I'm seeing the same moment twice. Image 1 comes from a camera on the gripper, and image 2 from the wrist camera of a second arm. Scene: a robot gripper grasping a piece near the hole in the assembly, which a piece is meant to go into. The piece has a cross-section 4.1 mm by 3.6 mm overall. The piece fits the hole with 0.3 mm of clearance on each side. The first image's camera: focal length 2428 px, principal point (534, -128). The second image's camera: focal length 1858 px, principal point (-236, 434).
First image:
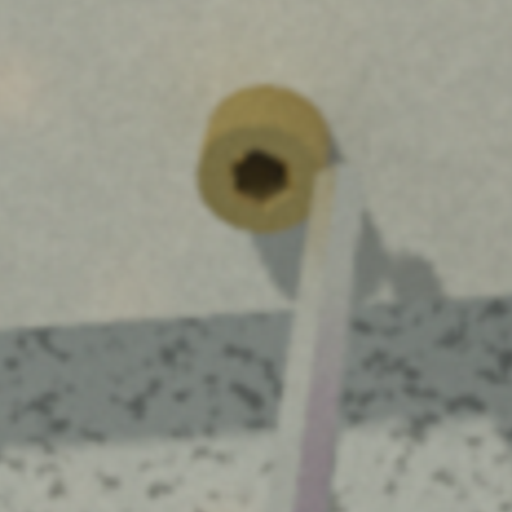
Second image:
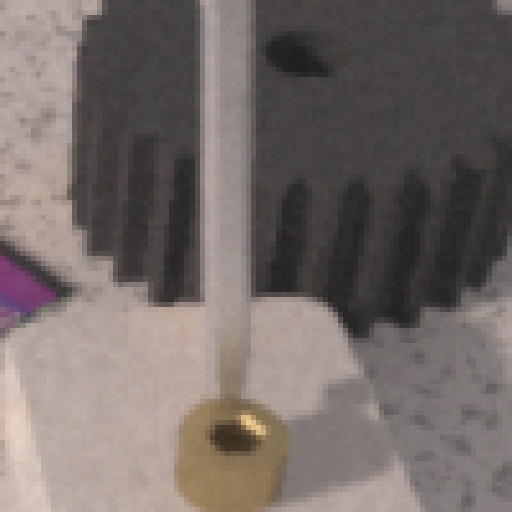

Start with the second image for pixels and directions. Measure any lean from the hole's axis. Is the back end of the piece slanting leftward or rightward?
It slants leftward.

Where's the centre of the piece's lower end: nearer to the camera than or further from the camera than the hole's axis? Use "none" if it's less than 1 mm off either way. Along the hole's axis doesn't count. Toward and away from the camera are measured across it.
further

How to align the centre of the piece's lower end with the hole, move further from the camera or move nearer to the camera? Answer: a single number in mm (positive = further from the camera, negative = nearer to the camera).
-6.0

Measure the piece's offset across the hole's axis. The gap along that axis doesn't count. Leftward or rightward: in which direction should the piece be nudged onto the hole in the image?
Rightward

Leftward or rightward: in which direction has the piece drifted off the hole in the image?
Leftward
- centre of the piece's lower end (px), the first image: (340, 184)
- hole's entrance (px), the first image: (259, 179)
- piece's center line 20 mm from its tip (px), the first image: (323, 318)
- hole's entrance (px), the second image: (234, 434)
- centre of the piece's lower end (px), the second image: (226, 385)
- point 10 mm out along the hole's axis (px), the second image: (247, 352)
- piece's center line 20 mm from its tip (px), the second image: (227, 213)
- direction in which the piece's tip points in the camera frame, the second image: [0.16, 0.72, 0.67]
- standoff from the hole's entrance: 0.3 mm
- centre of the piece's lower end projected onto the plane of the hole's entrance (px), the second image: (226, 388)
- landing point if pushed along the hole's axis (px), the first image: (340, 182)
